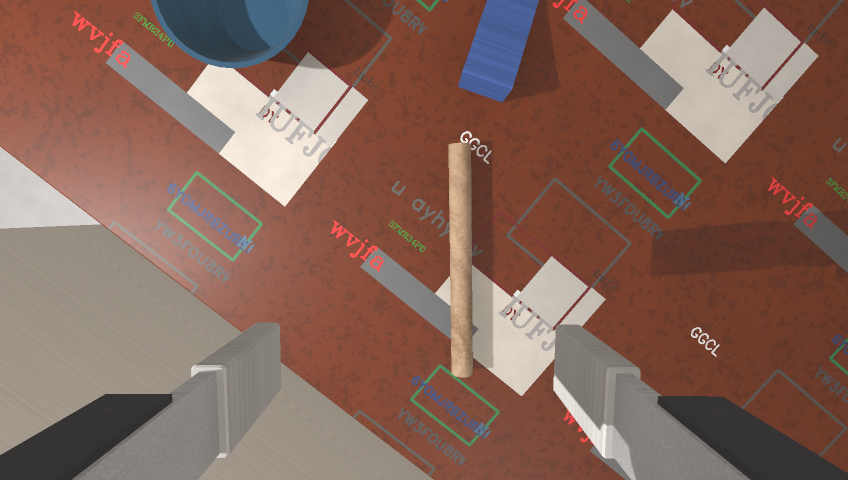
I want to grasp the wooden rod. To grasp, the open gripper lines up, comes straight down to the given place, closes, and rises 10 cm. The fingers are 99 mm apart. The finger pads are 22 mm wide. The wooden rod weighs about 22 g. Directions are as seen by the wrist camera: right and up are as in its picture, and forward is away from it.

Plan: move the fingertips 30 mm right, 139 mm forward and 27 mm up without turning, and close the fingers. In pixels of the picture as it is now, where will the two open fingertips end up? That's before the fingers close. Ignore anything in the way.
(395, 260) and (526, 261)

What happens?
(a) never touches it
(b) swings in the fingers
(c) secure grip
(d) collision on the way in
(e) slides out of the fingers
c

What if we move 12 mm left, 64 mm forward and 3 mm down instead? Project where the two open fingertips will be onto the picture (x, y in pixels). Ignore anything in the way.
(307, 322) and (489, 323)

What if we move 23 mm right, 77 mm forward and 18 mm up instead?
(373, 281) and (543, 282)

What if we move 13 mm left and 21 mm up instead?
(246, 299) and (519, 301)

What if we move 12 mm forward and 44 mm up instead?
(293, 235) and (542, 237)

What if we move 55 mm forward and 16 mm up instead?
(324, 290) and (515, 292)

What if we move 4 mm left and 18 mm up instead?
(269, 308) and (542, 309)

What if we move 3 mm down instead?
(281, 365) and (554, 366)
